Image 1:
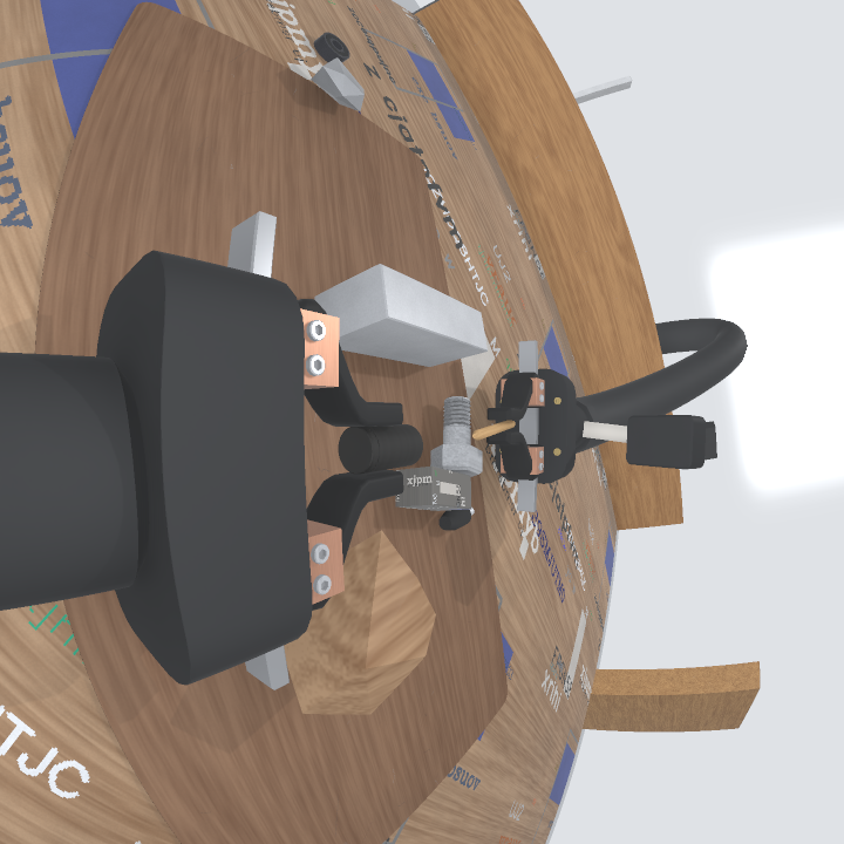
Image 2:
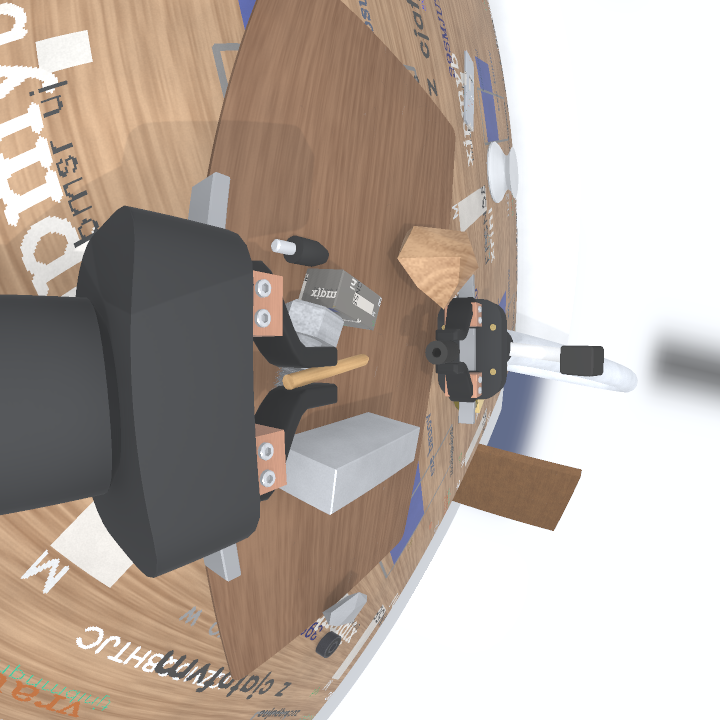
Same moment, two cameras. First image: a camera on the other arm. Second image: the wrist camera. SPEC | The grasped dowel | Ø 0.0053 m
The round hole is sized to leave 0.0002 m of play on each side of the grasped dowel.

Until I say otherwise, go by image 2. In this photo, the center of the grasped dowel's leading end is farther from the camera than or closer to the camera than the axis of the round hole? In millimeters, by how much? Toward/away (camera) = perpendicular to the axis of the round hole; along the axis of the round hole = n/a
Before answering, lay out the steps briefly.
Image 2: leading end at [366, 358], round hole at [436, 352]
Image 1: leading end at [474, 436], round hole at [405, 445]
Let g be the gap along the axis, d the offset away from image 2's camera, and s the offset downward in image 2
s ≈ -0.8 mm
In image 2 it looks 31.0 mm out along the axis: 0.35 g + 0.94 d = 31.0
In image 1 it looks 34.4 mm out along the axis: 0.59 g - 0.78 d + 0.18 s = 34.4
Solving: g = 68.5 mm, d = 7.5 mm
Answer: farther, 7.5 mm
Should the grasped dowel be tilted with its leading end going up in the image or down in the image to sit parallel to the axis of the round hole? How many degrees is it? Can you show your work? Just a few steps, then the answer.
Leading end at [366, 358]
30 mm back along its center line: [325, 371]
If it were straight, that would be at [324, 362]
The difference has a component of 8.4 px down in the image
At about 2.65 px/mm, that's 8.4 / 2.65 = 3.2 mm
Its tail end leans asin(3.2 / 30) = 6° that way, so its leading end points up in the image
Answer: down, 6 deg
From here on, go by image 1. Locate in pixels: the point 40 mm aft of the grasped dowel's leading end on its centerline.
[504, 425]
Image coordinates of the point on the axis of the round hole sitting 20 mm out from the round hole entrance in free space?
[436, 442]
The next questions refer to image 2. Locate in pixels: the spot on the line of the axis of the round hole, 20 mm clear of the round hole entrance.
[423, 354]
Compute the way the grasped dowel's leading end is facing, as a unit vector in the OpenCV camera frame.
[0.54, -0.16, 0.82]
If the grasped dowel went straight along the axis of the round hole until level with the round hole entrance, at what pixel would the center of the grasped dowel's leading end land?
[425, 352]
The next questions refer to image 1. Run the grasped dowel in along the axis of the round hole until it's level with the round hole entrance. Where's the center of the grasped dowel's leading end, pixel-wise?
[389, 444]
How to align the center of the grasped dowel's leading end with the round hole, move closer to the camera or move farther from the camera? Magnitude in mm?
closer, 7.4 mm
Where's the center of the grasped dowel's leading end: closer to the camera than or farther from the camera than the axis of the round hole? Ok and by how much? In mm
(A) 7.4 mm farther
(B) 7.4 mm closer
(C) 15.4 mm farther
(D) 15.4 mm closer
A
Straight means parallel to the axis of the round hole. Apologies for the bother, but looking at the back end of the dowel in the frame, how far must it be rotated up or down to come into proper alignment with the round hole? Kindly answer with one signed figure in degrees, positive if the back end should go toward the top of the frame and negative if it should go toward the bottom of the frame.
-6°
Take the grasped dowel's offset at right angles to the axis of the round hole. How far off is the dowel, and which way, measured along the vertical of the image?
0.9 mm toward the top
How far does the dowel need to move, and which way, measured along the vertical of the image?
0.9 mm toward the bottom
